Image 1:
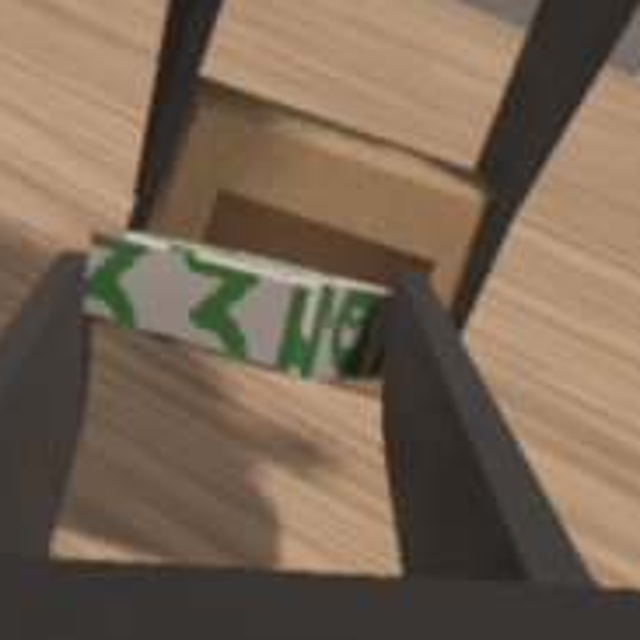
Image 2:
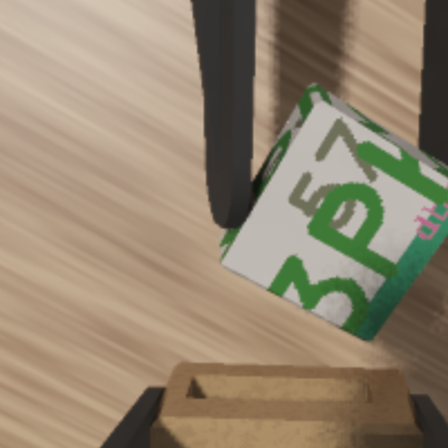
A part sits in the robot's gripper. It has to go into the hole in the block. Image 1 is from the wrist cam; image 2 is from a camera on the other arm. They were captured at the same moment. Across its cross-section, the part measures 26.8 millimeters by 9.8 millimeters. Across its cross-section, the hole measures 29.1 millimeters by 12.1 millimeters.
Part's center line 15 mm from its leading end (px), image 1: (243, 304)
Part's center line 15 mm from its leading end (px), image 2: (345, 213)

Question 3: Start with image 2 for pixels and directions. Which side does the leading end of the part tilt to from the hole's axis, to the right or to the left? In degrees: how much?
29° left

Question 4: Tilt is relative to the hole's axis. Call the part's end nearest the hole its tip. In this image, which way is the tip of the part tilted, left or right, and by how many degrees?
Left, 29 degrees

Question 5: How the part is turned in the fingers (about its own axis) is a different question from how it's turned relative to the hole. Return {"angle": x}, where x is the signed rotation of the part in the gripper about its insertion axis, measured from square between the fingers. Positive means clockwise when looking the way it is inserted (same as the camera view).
{"angle": 11}

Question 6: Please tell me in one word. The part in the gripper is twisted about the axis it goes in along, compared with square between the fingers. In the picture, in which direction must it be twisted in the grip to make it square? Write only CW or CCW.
CCW
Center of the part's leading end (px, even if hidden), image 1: (298, 310)
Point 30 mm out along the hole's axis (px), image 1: (320, 342)

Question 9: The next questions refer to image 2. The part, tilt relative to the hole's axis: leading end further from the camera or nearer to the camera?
Further

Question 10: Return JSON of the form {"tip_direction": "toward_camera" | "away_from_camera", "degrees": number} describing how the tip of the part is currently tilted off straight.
{"tip_direction": "away_from_camera", "degrees": 10}
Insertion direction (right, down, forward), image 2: [-0.04, 0.92, 0.38]
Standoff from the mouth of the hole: 15.1 mm
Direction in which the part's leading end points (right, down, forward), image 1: [0.41, 0.03, 0.91]
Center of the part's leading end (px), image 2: (293, 293)
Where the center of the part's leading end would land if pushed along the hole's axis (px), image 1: (296, 275)
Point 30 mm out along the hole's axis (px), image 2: (285, 196)
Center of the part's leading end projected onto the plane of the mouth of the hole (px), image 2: (290, 386)

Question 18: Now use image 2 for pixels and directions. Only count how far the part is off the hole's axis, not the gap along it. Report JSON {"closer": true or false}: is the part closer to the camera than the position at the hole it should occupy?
{"closer": false}

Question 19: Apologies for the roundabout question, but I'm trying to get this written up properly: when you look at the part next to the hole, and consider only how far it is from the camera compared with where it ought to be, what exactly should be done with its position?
Move it closer to the camera

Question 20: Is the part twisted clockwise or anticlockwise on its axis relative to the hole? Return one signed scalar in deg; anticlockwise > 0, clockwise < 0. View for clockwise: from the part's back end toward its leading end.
9

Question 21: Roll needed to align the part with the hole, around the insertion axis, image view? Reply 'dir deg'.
cw 9
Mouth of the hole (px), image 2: (280, 388)
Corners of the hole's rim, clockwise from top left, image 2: (192, 374), (368, 380), (373, 403), (185, 397)
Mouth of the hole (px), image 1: (312, 269)

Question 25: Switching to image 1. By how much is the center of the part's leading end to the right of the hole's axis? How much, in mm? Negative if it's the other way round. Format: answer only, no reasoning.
-2.2

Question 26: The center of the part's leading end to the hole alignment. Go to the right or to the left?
Right
